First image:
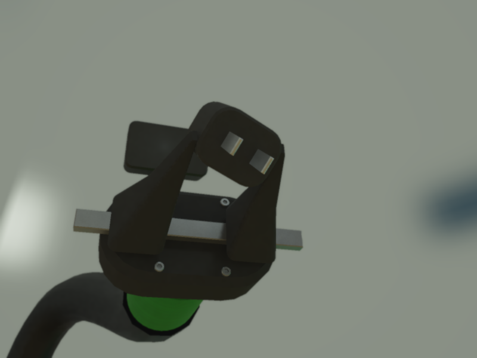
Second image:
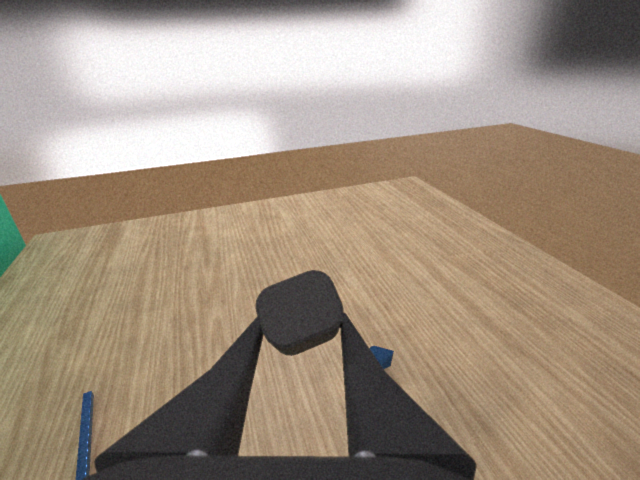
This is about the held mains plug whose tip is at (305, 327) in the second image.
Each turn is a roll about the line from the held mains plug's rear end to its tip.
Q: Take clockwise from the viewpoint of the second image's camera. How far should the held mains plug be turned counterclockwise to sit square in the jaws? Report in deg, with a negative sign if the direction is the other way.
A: -22.4
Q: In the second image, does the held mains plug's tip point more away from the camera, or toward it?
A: away
